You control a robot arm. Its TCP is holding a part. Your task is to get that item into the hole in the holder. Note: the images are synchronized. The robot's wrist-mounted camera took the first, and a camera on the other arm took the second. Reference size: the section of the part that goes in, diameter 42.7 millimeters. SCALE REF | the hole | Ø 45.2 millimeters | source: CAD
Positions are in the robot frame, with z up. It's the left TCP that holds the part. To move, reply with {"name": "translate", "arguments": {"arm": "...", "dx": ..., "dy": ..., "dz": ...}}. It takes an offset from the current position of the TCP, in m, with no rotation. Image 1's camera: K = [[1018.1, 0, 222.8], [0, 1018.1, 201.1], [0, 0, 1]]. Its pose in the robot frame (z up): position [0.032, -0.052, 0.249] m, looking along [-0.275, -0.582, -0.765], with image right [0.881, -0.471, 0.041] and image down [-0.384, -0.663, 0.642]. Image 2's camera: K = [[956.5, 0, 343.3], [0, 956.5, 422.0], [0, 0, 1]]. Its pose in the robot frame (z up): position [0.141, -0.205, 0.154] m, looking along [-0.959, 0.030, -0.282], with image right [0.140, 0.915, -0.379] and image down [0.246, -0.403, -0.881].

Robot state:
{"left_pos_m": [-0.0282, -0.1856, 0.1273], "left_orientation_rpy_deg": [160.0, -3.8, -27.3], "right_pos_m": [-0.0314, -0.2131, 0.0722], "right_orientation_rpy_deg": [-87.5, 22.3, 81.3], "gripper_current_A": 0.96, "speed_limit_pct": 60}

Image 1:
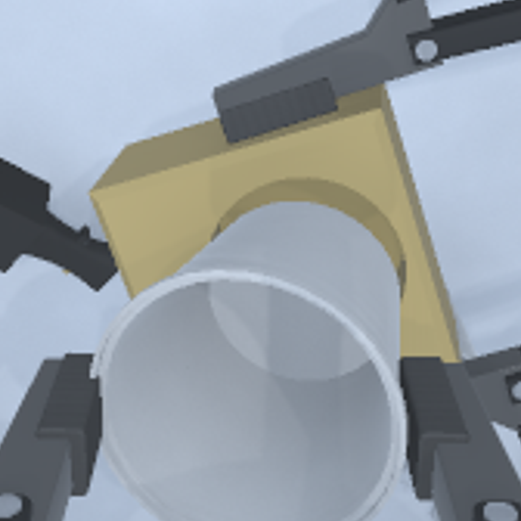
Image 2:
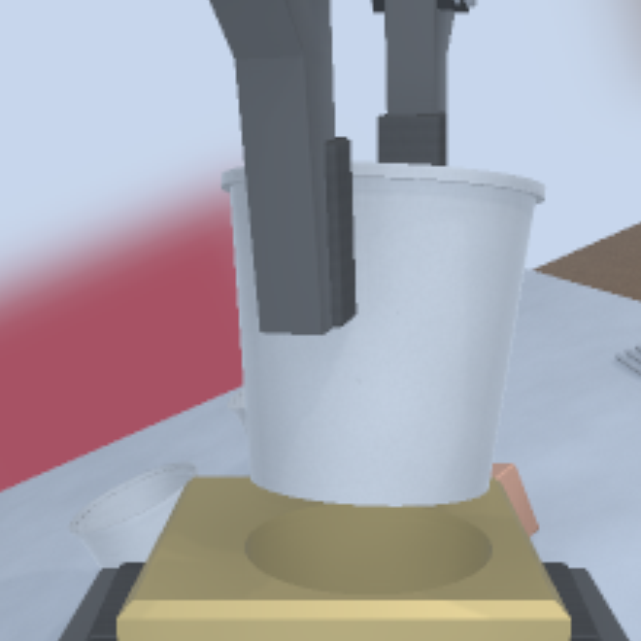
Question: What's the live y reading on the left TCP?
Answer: -0.1856
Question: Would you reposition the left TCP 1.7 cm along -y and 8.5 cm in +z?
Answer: {"name": "translate", "arguments": {"arm": "left", "dx": 0.0000, "dy": -0.0170, "dz": 0.0850}}
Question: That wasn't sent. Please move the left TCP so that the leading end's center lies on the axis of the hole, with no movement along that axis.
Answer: {"name": "translate", "arguments": {"arm": "left", "dx": 0.0001, "dy": -0.0001, "dz": 0.0000}}
